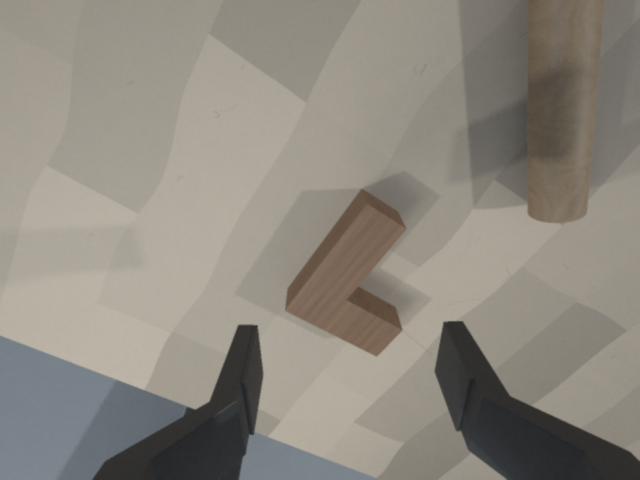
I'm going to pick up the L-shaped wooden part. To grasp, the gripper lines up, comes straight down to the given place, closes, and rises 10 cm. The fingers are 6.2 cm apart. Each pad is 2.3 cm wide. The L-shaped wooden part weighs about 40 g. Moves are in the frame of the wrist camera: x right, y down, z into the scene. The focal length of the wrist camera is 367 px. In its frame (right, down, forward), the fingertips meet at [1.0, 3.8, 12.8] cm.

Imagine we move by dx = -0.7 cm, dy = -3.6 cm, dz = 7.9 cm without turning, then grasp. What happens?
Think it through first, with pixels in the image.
Open fingertips: [271, 245] and [381, 243]
Their height above the table: 0.6 cm
Way in: a finger hits the L-shaped wooden part at [387, 238].
Answer: A finger hits the L-shaped wooden part on the way in.

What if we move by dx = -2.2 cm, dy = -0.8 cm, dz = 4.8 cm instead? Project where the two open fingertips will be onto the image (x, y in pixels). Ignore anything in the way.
[231, 304] and [361, 301]

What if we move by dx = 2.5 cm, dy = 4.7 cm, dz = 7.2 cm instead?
[327, 395] and [441, 393]
